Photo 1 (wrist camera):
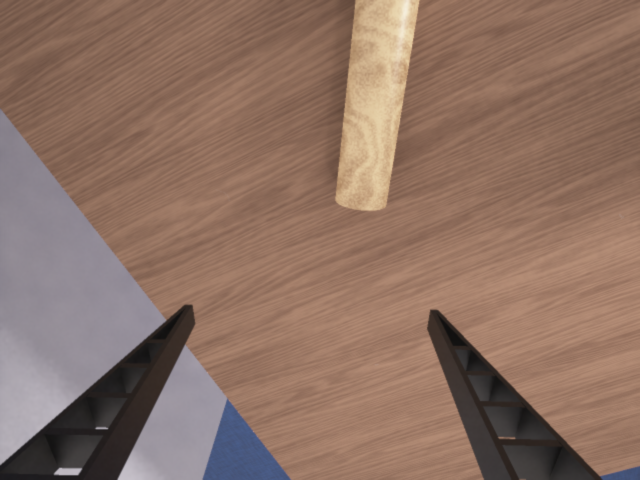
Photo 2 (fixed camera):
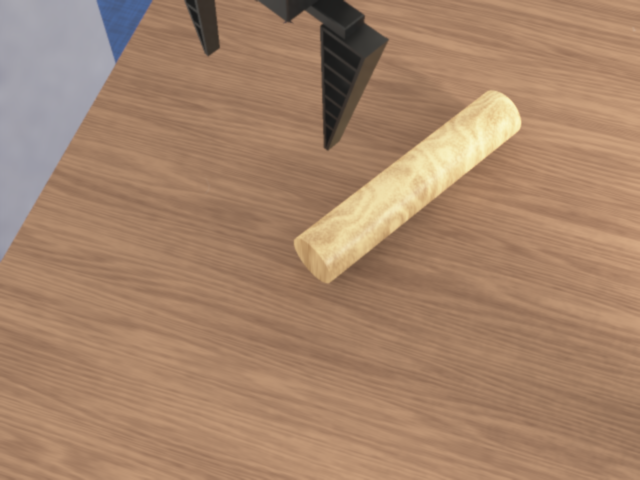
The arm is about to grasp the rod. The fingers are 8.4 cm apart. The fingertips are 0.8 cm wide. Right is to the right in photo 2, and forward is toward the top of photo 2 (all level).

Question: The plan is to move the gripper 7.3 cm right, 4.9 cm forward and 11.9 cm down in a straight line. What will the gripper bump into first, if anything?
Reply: Nothing
